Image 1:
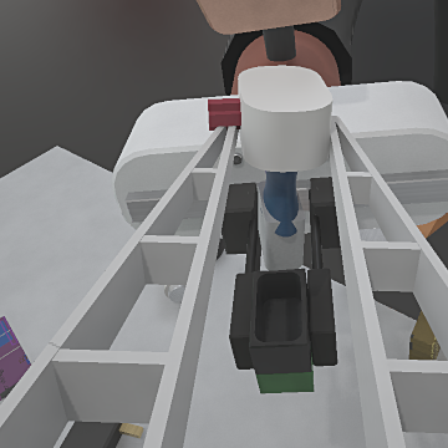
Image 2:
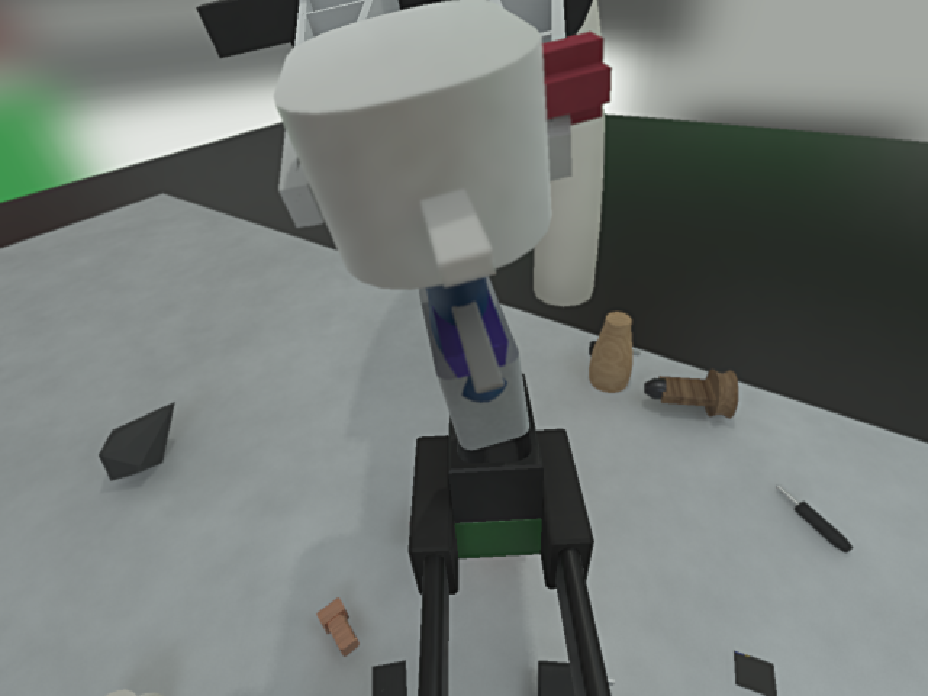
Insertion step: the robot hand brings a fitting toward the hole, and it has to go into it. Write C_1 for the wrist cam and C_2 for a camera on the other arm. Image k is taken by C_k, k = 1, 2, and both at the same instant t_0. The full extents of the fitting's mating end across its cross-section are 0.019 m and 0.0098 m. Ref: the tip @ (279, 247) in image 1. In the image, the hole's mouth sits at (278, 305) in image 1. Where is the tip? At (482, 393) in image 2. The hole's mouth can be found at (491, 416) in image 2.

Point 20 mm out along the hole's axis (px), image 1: (270, 256)
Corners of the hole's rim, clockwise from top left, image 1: (257, 273), (300, 271), (302, 340), (254, 342)
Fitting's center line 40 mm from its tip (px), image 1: (282, 109)
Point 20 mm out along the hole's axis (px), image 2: (486, 320)
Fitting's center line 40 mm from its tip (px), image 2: (414, 115)
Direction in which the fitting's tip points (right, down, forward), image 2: [0.18, 0.70, 0.69]
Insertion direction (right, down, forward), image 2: [0.06, 0.83, 0.55]
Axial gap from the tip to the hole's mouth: 12.9 mm
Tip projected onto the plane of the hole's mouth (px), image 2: (485, 454)
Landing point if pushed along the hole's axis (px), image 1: (284, 277)
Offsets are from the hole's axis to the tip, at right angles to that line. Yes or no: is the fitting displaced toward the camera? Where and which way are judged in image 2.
Yes
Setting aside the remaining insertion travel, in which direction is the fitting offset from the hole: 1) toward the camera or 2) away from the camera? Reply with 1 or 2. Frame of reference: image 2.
1
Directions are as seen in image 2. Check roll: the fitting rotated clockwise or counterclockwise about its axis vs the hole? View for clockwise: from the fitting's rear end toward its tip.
Counterclockwise
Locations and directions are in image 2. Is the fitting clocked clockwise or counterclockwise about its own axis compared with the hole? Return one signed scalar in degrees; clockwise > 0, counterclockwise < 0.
-9
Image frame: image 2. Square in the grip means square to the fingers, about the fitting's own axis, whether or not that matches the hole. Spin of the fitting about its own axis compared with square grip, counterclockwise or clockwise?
Counterclockwise
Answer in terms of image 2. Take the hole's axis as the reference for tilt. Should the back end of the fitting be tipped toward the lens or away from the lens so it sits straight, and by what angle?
Away from the lens, 11°
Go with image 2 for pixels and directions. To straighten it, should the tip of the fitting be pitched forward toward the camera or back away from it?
The tip should be pitched forward toward the camera.
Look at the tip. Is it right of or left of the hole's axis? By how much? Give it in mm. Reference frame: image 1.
Right, 2.7 mm
